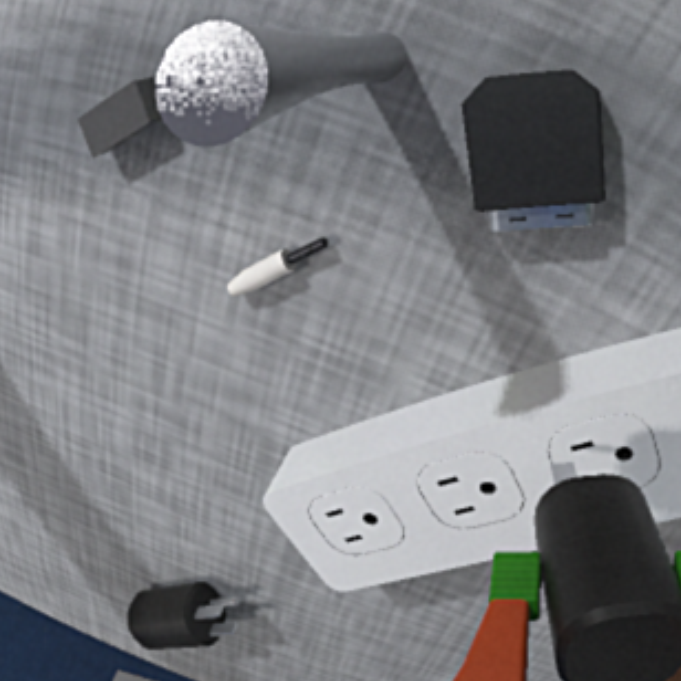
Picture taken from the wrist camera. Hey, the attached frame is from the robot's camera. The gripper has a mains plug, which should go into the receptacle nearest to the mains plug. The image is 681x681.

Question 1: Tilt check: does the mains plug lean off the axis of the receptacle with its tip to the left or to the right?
Left
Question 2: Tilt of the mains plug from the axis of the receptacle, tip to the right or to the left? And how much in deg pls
Left, 9 degrees
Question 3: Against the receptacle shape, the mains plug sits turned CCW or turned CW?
CW
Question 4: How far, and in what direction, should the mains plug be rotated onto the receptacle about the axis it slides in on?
18 degrees counterclockwise
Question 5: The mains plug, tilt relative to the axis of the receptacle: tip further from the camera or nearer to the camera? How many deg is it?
Further, 4 degrees
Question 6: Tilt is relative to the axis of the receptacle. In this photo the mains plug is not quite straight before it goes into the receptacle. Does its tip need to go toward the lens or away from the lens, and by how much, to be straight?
Toward the lens, 4°
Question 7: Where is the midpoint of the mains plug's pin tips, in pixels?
[579, 481]
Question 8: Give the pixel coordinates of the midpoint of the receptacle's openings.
[604, 458]
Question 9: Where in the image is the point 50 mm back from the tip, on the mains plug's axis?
[614, 608]
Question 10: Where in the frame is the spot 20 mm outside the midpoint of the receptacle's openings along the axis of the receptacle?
[607, 503]
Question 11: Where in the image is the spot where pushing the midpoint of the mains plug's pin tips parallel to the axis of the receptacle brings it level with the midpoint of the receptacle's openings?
[579, 459]
